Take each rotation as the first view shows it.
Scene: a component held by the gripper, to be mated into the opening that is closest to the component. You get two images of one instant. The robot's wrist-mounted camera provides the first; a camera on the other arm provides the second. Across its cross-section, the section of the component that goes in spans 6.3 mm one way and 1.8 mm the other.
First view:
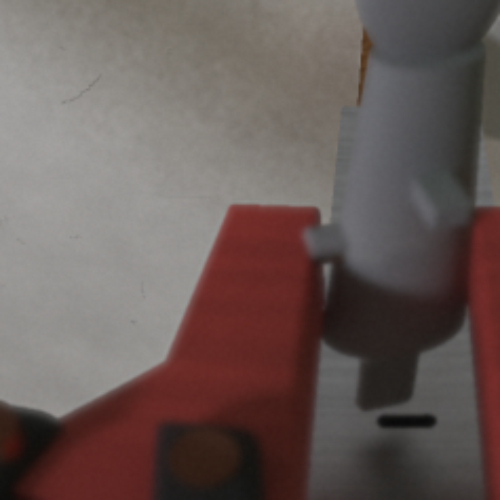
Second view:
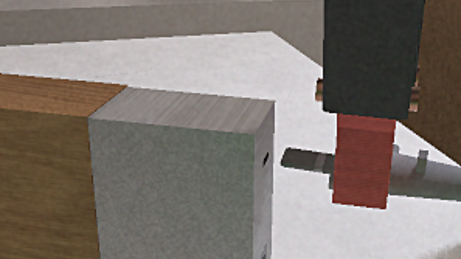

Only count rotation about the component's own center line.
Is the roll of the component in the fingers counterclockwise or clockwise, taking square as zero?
counterclockwise
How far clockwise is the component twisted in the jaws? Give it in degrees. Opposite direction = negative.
-20
